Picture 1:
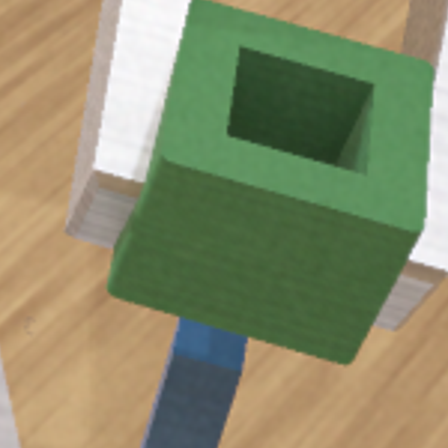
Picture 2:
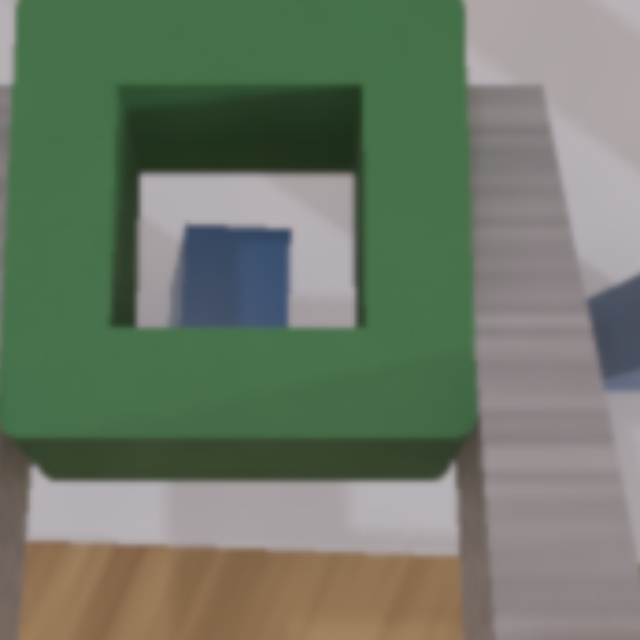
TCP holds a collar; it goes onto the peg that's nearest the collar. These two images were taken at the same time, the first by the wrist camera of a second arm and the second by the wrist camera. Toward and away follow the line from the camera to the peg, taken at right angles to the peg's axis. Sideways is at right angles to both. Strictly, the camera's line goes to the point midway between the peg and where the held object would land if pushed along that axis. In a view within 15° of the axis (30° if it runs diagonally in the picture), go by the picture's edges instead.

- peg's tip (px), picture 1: (211, 340)
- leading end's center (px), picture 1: (239, 246)
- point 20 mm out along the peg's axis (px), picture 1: (256, 196)
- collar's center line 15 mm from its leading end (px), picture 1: (285, 145)
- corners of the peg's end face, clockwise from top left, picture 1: (181, 309), (249, 326), (242, 371), (172, 353)
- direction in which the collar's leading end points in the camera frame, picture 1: [-0.13, 0.70, 0.71]
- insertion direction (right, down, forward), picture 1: [-0.08, 0.78, 0.62]
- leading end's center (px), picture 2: (246, 279)
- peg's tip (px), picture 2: (236, 279)
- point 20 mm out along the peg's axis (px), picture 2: (253, 243)
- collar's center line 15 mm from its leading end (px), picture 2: (240, 224)
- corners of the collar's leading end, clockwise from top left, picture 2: (53, 89), (441, 89), (451, 482), (37, 482)
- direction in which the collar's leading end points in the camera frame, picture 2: [0.00, 0.34, 0.94]
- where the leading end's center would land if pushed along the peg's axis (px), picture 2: (235, 298)
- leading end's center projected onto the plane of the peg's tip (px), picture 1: (212, 331)
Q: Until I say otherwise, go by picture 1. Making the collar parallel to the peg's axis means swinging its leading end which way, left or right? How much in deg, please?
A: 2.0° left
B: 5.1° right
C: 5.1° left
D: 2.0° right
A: B
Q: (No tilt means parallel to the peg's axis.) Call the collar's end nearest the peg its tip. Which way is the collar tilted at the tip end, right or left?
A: Left
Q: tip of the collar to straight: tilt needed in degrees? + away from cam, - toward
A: -5.2°
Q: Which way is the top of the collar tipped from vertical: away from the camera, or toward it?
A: toward
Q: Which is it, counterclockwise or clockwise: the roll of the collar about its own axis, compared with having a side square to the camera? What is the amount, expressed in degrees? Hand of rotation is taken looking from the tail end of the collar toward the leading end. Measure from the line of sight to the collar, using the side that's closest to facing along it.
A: 11.2° counterclockwise
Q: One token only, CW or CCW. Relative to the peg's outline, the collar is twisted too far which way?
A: CCW
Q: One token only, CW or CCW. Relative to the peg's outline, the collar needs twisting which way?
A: CW
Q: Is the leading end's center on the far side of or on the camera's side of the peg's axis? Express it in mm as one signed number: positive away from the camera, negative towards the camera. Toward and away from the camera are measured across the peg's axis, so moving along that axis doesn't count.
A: 1.4
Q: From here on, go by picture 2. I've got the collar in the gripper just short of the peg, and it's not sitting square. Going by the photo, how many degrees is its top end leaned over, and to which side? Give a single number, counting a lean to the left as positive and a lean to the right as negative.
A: 4.5°
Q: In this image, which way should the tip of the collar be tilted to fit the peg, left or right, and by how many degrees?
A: Left, 4.5 degrees
